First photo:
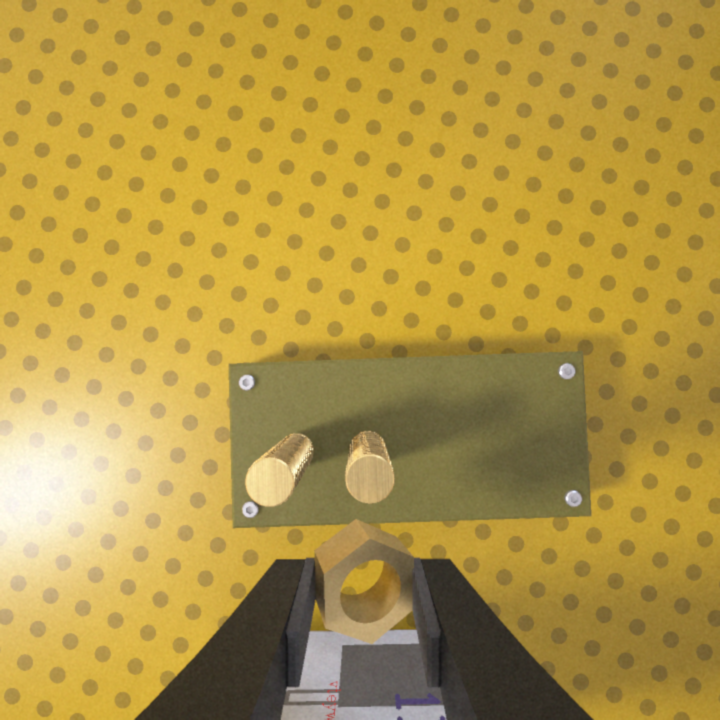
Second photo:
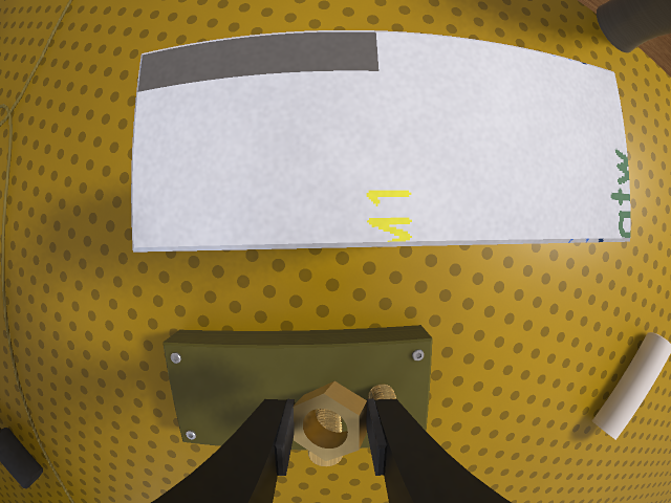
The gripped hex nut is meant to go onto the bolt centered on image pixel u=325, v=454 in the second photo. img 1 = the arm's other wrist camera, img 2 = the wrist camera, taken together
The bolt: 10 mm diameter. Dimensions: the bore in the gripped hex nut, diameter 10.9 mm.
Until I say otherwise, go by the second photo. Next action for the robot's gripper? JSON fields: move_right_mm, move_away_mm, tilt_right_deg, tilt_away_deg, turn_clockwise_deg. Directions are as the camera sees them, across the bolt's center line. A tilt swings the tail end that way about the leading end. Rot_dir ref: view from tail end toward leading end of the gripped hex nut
{"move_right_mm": -2.6, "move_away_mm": 15.6, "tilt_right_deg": 18, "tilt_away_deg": 5, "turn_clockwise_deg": 0}
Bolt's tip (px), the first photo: [369, 479]
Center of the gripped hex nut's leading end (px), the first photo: [356, 566]
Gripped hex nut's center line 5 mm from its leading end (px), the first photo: [364, 580]
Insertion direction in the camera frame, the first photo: [0.01, 0.03, 1.00]
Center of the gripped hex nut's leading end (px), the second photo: [335, 413]
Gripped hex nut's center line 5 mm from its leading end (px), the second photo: [329, 422]
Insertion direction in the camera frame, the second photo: [0.01, -0.07, 1.00]
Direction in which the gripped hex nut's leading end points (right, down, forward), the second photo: [0.31, 0.00, 0.95]
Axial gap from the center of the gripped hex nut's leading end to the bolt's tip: 2.8 mm
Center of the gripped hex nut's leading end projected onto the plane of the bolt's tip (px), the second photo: [335, 408]
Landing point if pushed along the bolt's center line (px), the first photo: [356, 559]
